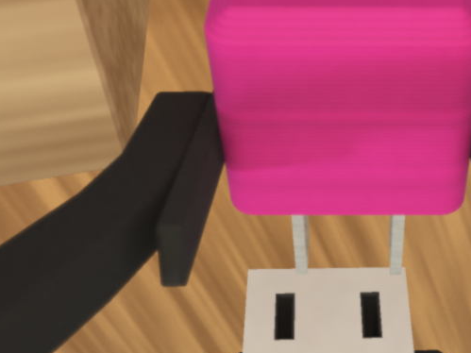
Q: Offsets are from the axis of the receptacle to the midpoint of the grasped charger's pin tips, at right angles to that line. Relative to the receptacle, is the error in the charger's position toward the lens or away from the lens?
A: Away from the lens
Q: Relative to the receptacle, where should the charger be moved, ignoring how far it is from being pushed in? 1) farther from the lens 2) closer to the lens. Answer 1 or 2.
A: 2
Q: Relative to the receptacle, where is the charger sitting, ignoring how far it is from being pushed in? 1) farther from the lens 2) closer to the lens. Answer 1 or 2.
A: 1
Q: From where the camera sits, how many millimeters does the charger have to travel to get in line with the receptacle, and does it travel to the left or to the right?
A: 3 mm, to the left
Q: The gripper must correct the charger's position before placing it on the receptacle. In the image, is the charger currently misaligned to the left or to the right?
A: To the right
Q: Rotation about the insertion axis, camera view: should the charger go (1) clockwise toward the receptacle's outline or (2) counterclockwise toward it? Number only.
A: 2
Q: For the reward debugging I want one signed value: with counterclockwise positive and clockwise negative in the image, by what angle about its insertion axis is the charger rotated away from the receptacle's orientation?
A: -3°
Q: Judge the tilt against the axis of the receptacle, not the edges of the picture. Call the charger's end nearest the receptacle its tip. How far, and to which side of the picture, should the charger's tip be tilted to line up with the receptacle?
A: 2° to the left
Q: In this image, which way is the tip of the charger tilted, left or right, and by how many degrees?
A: Right, 2 degrees
